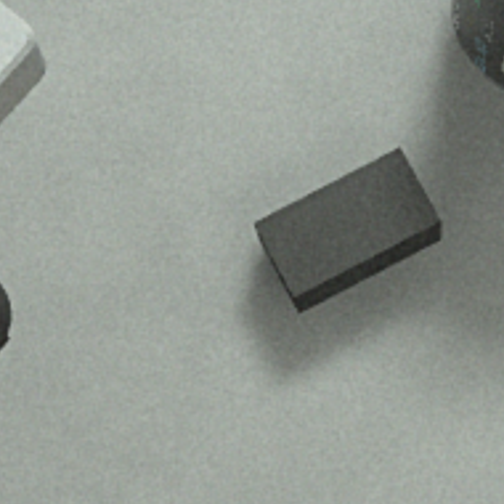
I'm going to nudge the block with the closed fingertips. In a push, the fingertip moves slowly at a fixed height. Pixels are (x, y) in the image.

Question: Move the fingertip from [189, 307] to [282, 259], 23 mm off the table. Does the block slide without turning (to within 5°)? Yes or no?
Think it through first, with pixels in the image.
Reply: In the image, it goes mostly right.
The center of mass is at [349, 231]. Projected to the push's height, it's at [347, 225].
The push's line passes through the center of mass.
Pushing right, through the center of mass, slides it with almost no turn.
Answer: Yes
